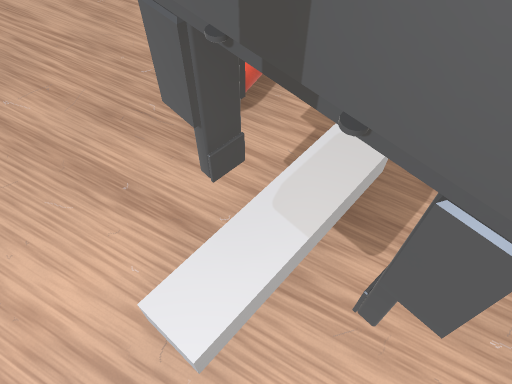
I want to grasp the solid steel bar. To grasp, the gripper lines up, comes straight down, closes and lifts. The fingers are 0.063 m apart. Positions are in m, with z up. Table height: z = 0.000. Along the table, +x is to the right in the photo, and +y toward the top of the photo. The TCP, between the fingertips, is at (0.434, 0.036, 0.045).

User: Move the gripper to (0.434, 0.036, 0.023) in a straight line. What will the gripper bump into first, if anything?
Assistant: Nothing
